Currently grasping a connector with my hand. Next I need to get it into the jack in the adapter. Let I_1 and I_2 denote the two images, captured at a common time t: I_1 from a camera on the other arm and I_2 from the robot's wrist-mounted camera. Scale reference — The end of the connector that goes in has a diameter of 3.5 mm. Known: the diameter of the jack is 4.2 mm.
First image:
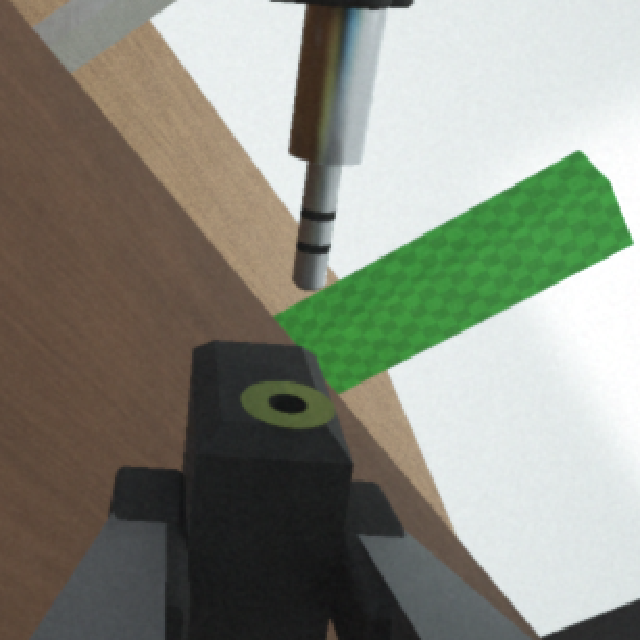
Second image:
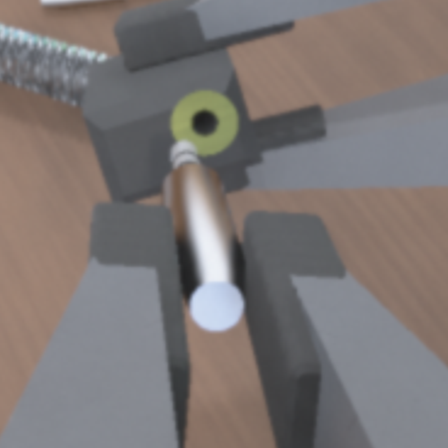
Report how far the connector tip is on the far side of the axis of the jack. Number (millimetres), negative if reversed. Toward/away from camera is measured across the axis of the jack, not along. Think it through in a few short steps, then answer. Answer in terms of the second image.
The second image: tip at (183, 152), jack at (204, 122)
The first image: tip at (307, 286), jack at (287, 403)
Let g be the gap along the axis, d the offset away from the second image's camera, and s the offset to the right in the second image
s ≈ -3.8 mm
In the second image it looks 3.0 mm out along the axis: 0.34 g + 0.94 d + 0.04 s = 3.0
In the first image it looks 12.3 mm out along the axis: 0.88 g - 0.04 d - 0.47 s = 12.3
Solving: g = 11.9 mm, d = -1.0 mm
Final answer: -1.0
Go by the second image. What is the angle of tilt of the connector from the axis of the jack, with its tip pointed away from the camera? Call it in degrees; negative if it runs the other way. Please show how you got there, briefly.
Tip at (183, 152)
30 mm back along its center line: (206, 255)
If it were straight, that would be at (202, 258)
The difference has a component of 2.2 px closer to the camera
At about 9.04 px/mm, that's 2.2 / 9.04 = 0.2 mm
Its back end leans asin(0.2 / 30) = 0° that way
Final answer: 0
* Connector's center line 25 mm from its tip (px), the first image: (341, 43)
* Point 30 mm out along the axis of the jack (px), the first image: (323, 119)
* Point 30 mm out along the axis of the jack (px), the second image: (227, 210)
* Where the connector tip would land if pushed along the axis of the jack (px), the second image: (178, 122)
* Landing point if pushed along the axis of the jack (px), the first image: (295, 387)
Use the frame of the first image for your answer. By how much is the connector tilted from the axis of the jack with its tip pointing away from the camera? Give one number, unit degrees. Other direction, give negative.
1
